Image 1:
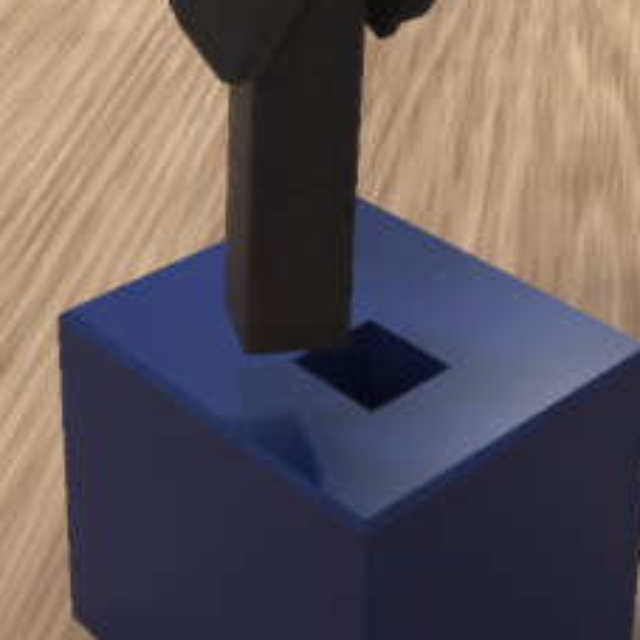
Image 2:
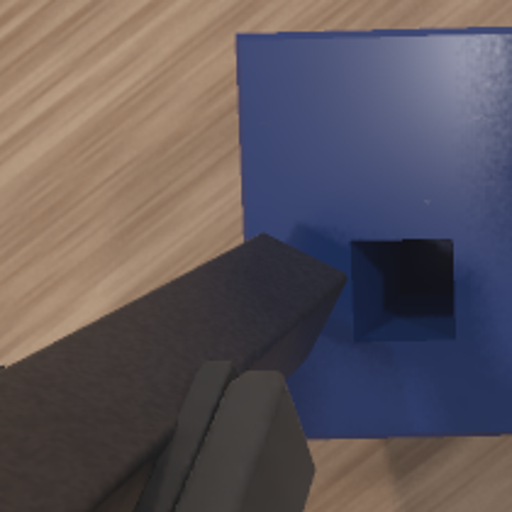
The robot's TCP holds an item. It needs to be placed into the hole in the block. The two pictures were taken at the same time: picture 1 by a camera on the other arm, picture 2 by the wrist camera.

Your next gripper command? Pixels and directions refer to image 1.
Twist the item 28.8° counterclockwise, as seen from its rear end. Shift the item 8.3 mm right and 5.9 mm away from the camera. Then push it straight in.
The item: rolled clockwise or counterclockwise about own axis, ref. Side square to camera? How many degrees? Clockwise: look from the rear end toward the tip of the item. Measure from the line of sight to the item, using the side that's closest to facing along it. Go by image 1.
Counterclockwise, 15.1°
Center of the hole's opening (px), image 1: (371, 363)
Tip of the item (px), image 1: (284, 322)
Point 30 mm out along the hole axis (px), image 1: (377, 86)
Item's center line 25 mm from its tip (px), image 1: (294, 77)
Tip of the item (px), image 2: (282, 297)
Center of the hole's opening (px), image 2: (403, 290)
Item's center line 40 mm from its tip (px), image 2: (42, 481)
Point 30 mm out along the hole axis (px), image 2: (304, 391)
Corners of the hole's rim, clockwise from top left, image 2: (350, 240), (452, 238), (456, 340), (353, 342)
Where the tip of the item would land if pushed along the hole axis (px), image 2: (311, 277)
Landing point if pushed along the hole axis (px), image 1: (284, 396)
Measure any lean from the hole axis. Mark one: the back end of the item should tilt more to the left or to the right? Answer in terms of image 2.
left
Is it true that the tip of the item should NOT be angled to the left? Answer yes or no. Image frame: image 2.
yes
